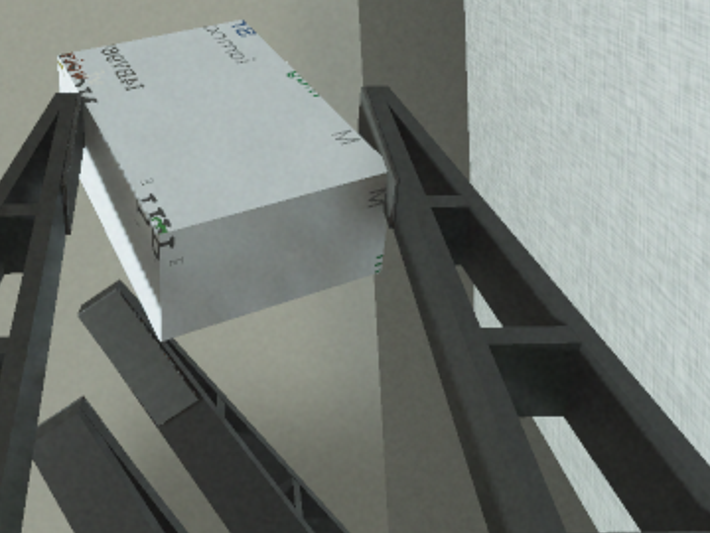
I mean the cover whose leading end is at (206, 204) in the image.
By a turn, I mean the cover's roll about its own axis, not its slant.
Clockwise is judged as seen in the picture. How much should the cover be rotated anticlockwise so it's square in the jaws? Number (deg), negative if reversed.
-22
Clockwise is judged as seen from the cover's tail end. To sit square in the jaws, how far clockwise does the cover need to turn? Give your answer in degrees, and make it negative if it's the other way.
22
